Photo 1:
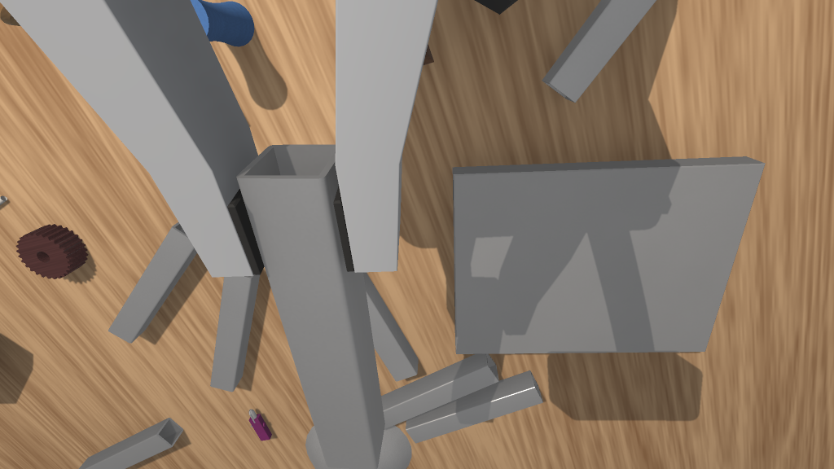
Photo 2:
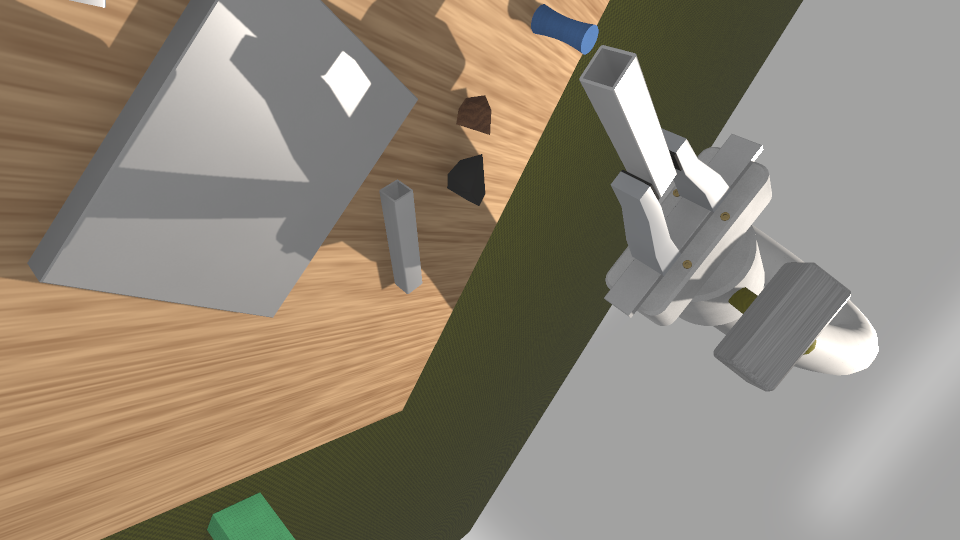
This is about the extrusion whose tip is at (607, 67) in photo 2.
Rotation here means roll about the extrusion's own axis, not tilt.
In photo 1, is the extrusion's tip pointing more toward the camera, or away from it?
away

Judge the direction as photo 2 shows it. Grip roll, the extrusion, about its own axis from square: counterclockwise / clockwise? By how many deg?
counterclockwise, 5°

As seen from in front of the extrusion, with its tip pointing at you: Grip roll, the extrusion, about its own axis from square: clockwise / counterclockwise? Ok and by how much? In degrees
counterclockwise, 5°

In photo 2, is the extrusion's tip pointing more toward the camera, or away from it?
toward
